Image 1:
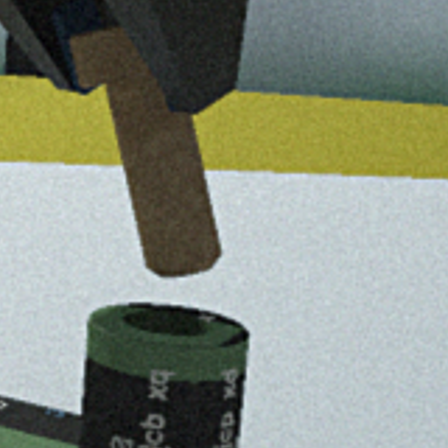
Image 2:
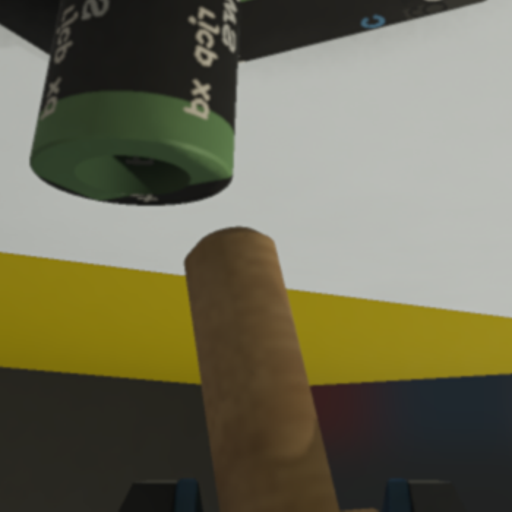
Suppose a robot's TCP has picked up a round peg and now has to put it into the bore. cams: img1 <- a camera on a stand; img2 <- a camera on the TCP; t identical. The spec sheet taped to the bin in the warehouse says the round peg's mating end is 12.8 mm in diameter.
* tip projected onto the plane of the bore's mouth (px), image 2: (229, 210)
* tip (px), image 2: (227, 241)
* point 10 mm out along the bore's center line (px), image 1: (173, 262)
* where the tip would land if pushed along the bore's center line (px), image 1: (184, 297)
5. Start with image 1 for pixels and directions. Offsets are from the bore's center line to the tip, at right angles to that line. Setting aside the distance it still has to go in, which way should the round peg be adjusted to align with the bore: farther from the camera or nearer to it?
Nearer
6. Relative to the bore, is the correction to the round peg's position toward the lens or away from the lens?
Toward the lens
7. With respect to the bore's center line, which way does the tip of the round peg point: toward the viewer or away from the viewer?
toward
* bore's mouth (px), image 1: (167, 322)
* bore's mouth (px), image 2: (133, 176)
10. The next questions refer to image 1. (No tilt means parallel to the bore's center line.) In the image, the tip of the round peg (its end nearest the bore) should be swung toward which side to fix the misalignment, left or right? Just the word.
left
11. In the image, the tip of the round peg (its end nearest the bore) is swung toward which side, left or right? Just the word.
right
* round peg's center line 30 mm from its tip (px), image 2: (274, 484)
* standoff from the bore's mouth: 4.6 mm
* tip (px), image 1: (186, 272)
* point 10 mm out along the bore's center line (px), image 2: (123, 257)
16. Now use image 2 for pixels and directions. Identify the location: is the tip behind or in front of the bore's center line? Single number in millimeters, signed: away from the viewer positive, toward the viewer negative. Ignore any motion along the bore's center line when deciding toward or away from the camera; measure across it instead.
11.8
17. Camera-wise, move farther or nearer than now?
Nearer
